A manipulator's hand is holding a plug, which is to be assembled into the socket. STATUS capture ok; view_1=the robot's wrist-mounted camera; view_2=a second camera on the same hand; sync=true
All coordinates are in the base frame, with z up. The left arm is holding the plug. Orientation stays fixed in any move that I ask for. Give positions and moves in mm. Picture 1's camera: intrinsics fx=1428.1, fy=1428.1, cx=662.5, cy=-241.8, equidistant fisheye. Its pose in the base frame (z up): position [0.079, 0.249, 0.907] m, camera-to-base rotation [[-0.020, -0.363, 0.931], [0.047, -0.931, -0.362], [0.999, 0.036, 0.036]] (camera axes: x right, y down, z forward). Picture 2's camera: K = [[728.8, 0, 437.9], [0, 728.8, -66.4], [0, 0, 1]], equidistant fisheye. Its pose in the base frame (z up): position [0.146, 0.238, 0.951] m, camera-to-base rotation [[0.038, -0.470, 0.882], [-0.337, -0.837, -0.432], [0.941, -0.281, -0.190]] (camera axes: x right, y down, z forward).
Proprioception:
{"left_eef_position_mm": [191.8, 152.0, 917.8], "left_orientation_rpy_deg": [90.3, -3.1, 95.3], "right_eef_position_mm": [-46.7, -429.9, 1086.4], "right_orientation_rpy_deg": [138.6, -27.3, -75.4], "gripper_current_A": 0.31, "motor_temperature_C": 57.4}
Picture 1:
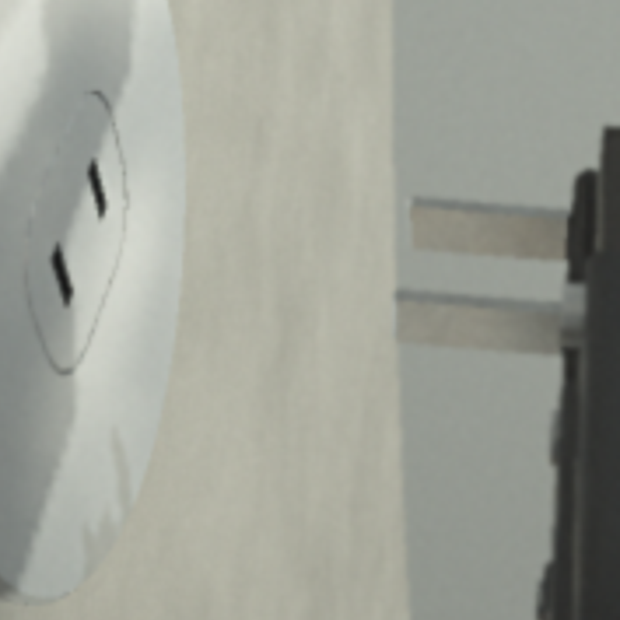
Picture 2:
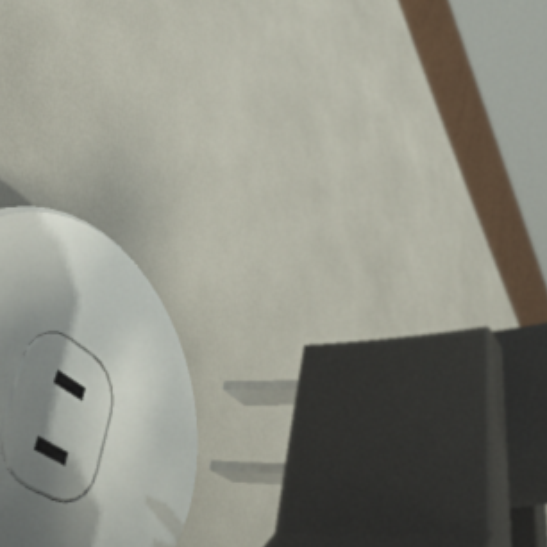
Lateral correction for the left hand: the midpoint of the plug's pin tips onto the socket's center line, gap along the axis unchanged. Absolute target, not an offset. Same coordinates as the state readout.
[191.9, 152.9, 917.8]
